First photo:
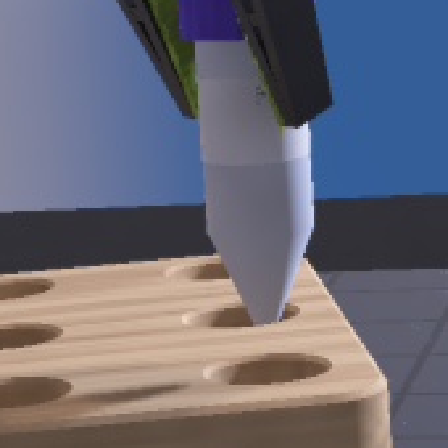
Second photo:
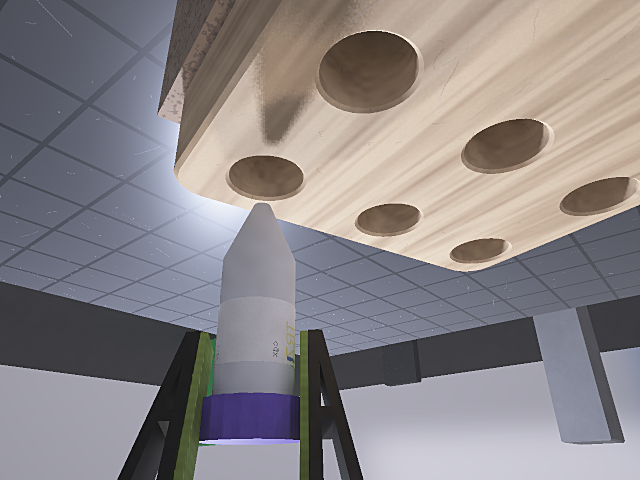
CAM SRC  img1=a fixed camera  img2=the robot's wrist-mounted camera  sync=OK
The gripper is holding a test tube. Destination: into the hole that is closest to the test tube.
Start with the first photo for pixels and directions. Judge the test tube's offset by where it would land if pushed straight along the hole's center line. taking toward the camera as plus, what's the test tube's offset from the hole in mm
+0.8 mm

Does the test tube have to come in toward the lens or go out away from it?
out

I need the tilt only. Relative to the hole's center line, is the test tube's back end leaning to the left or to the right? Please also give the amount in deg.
0°

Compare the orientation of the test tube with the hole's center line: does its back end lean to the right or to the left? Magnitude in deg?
0°

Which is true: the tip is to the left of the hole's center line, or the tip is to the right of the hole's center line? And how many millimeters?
0.4 mm right
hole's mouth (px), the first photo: (267,368)
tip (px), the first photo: (266,320)
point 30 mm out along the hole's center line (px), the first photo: (256,205)
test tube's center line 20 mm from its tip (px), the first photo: (259,211)
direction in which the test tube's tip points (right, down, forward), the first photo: [0.09, 0.96, 0.25]
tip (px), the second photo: (262,206)
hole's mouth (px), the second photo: (266,179)
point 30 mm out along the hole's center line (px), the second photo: (262,275)
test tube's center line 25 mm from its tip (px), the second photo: (258,290)
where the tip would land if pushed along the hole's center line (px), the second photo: (263,179)
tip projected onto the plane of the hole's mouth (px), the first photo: (269,369)
